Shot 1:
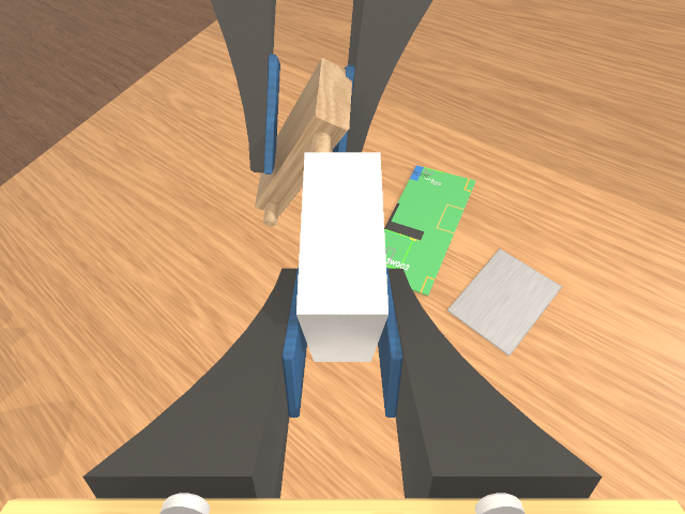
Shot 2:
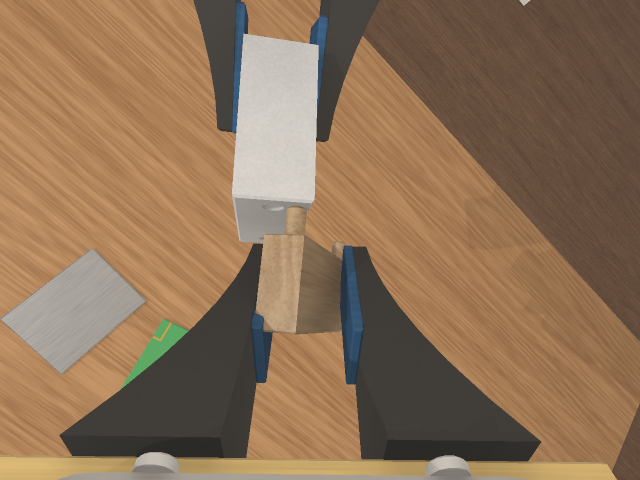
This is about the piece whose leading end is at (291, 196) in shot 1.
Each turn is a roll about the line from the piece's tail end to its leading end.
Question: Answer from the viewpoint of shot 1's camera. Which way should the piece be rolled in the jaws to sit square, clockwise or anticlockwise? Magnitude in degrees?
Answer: 20° anticlockwise
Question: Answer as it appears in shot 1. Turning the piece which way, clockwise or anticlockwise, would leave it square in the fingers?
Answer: Anticlockwise
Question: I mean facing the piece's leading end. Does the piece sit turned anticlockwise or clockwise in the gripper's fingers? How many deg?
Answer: 20° clockwise
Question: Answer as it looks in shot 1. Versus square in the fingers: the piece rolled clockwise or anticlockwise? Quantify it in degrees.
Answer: 20° clockwise
